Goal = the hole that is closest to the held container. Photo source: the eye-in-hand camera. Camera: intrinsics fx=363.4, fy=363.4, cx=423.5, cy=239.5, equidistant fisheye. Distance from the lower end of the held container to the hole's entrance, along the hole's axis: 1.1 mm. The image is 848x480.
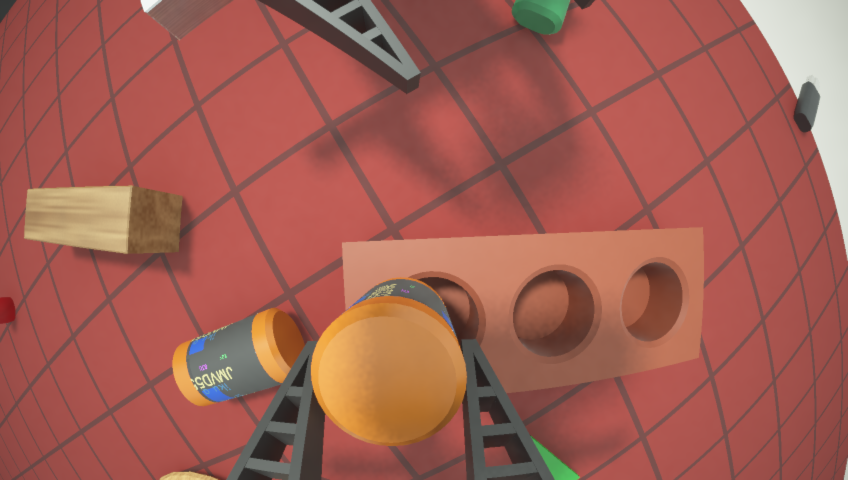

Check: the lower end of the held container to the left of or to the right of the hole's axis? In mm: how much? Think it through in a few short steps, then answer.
Leading end at [402, 321], hole at [432, 324]
Gap along the axis ≈ 1.1 mm
Pushed straight in, it lands at [402, 320]
Its miss has a component of 30.1 px left
Scale that way ≈ 3.12 px/mm
Offset = 30.1 / 3.12 = 9.6 mm
Answer: left, 9.6 mm
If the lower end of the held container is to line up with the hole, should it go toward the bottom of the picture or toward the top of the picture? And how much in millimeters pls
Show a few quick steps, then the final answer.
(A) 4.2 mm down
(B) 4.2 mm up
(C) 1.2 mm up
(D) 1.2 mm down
Leading end at [402, 321], hole at [432, 324]
Gap along the axis ≈ 1.1 mm
Pushed straight in, it lands at [402, 320]
Its miss has a component of 3.5 px toward the top of the picture
Scale that way ≈ 3.03 px/mm
Offset = 3.5 / 3.03 = 1.2 mm
Answer: D
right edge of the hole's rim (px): [479, 323]
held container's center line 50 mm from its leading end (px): [387, 378]
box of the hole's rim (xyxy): [385, 277, 479, 368]
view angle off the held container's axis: 13 degrees
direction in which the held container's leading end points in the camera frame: [0.00, 0.01, 1.00]
